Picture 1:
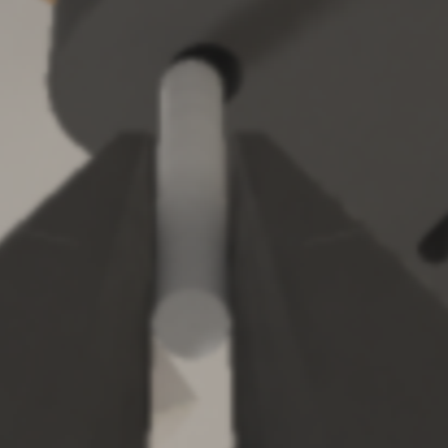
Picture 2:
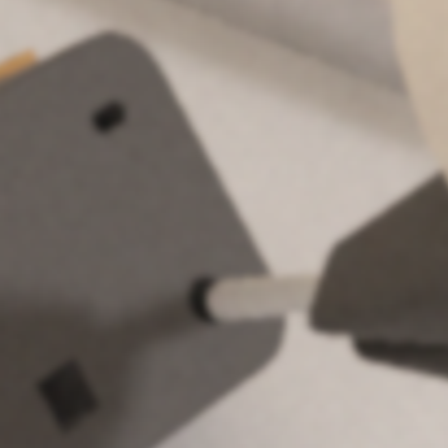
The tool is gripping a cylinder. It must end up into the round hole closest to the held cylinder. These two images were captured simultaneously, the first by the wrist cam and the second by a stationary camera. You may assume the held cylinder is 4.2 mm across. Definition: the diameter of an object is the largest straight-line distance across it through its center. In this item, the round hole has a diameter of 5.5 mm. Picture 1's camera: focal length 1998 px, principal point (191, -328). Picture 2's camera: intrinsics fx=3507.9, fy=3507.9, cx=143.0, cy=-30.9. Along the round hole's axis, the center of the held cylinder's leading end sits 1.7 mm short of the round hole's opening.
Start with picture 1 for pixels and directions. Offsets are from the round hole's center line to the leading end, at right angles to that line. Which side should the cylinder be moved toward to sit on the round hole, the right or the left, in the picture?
right
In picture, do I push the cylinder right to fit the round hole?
Yes
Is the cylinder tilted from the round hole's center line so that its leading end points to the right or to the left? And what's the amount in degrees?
1 deg right
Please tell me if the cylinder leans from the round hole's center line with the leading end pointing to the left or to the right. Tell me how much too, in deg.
1 deg right
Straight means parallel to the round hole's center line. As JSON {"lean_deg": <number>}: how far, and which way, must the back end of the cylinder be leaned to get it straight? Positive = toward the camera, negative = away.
{"lean_deg": -10}
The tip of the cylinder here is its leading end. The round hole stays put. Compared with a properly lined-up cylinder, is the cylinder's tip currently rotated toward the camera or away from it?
The tip is rotated 10° away from the camera.
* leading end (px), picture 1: (191, 88)
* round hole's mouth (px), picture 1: (205, 76)
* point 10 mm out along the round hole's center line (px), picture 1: (209, 153)
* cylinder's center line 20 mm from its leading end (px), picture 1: (191, 211)
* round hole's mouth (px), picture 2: (207, 300)
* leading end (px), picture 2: (224, 300)
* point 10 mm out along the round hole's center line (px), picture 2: (264, 279)
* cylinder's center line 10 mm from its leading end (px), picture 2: (278, 295)
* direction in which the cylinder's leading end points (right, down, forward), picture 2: [-0.57, 0.14, 0.81]
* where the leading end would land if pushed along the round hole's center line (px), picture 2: (214, 304)
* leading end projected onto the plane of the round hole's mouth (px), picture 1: (190, 76)
